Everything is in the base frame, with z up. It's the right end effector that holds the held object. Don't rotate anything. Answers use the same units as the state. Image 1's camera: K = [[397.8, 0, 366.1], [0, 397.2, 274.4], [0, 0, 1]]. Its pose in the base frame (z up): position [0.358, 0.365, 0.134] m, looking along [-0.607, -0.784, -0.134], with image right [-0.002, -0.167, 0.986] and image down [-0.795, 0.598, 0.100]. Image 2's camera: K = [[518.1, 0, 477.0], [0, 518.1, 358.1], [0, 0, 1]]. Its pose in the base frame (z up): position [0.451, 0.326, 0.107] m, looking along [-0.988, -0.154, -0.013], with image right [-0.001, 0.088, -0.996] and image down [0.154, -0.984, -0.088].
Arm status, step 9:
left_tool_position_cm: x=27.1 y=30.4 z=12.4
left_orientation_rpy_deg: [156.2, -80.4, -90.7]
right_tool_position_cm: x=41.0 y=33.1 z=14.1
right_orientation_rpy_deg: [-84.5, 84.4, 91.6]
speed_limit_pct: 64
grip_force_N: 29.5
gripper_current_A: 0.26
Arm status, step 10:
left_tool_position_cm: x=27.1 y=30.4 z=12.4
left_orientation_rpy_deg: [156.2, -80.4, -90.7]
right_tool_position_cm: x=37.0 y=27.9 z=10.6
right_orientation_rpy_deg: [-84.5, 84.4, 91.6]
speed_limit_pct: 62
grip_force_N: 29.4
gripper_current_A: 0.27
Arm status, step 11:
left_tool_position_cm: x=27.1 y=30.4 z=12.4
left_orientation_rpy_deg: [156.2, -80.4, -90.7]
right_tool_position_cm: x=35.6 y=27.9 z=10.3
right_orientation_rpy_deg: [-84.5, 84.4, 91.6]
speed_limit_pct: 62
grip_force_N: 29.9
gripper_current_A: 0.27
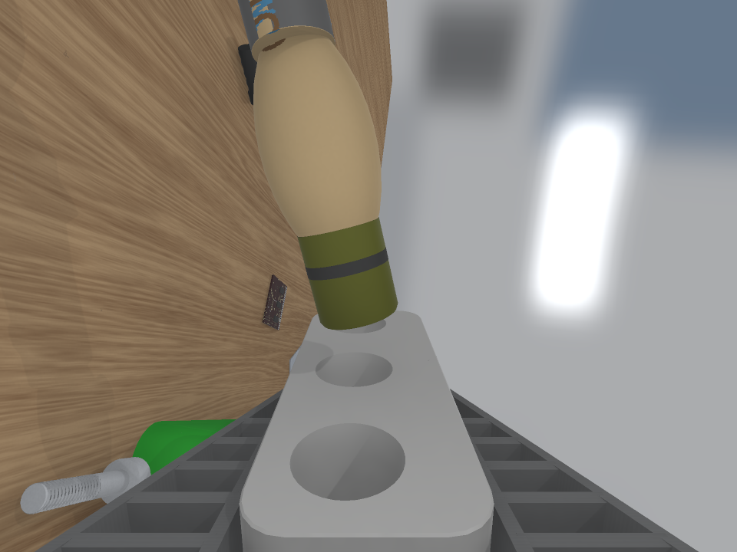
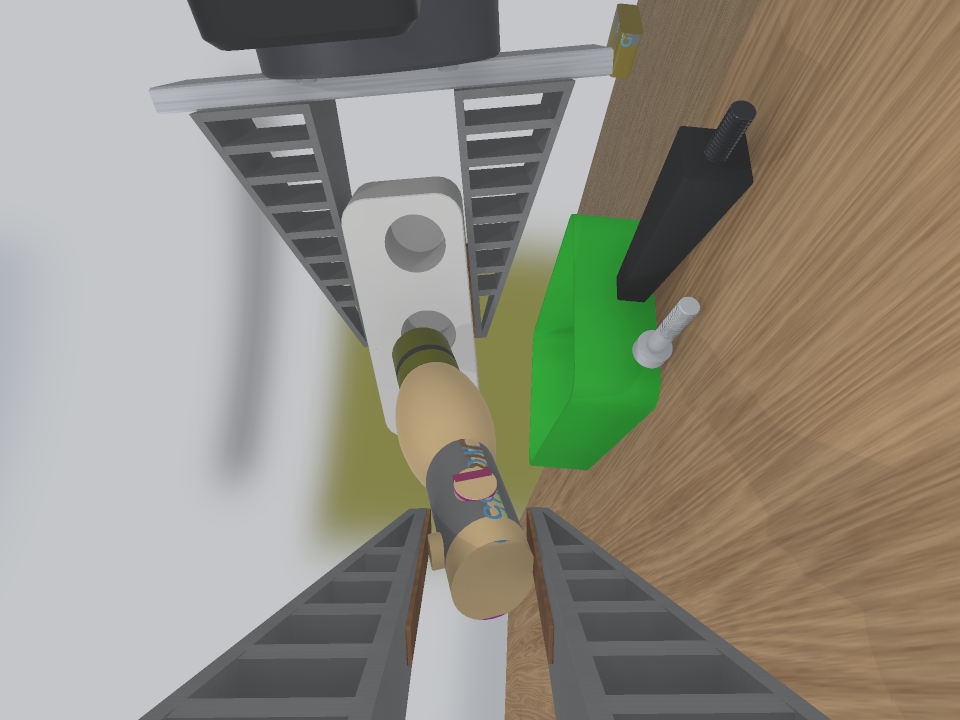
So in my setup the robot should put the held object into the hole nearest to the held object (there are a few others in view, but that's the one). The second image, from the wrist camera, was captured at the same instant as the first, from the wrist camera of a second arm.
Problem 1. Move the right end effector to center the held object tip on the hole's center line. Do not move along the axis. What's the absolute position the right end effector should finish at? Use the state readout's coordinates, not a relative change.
x=35.5 y=27.7 z=10.1

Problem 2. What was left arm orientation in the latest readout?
[156.2, -80.4, -90.7]

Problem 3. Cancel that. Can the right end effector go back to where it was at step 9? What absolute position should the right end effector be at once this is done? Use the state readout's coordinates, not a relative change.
x=41.0 y=33.1 z=14.1
